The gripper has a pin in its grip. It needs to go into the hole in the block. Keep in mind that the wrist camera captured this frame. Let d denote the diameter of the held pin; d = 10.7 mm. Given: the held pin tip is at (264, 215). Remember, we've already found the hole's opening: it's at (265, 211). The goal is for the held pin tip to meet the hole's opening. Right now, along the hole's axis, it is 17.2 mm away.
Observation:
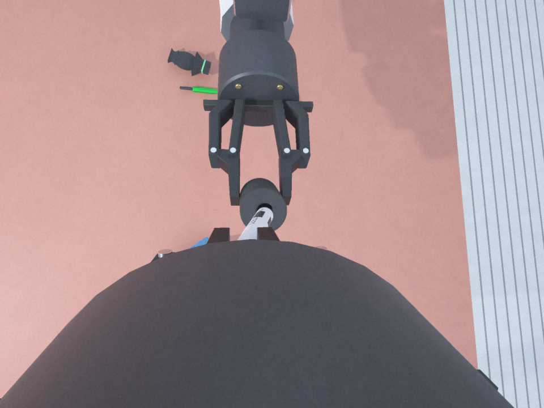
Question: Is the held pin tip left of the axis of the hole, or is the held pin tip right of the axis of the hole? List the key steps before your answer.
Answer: Tip at (264, 215), hole at (265, 211)
Gap along the axis ≈ 17.2 mm
Pushed straight in, it lands at (262, 209)
Its miss has a component of 2.2 px left
Scale that way ≈ 1.48 px/mm
Offset = 2.2 / 1.48 = 1.5 mm
Final answer: Left

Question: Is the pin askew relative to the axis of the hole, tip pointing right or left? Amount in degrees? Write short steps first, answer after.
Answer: Tip at (264, 215)
30 mm back along its center line: (256, 230)
If it were straight, that would be at (269, 229)
The difference has a component of 12.7 px left
At about 1.86 px/mm, that's 12.7 / 1.86 = 6.8 mm
Its tail end leans asin(6.8 / 30) = 13° that way, so its tip points right
Final answer: Right, 13°

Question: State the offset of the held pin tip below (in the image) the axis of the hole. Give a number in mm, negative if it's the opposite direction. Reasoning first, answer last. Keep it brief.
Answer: Tip at (264, 215), hole at (265, 211)
Gap along the axis ≈ 17.2 mm
Pushed straight in, it lands at (262, 209)
Its miss has a component of 2.5 px up in the image
Scale that way ≈ 1.44 px/mm
Offset = 2.5 / 1.44 = 1.7 mm
Final answer: -1.7

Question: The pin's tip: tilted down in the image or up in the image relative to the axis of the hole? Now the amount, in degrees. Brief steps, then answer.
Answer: Tip at (264, 215)
30 mm back along its center line: (256, 230)
If it were straight, that would be at (269, 229)
The difference has a component of 0.4 px down in the image
At about 1.79 px/mm, that's 0.4 / 1.79 = 0.2 mm
Its tail end leans asin(0.2 / 30) = 0° that way
Final answer: 0°

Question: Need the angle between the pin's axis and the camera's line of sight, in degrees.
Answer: 18°

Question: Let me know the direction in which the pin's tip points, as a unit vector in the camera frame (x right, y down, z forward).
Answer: [0.13, -0.23, 0.97]
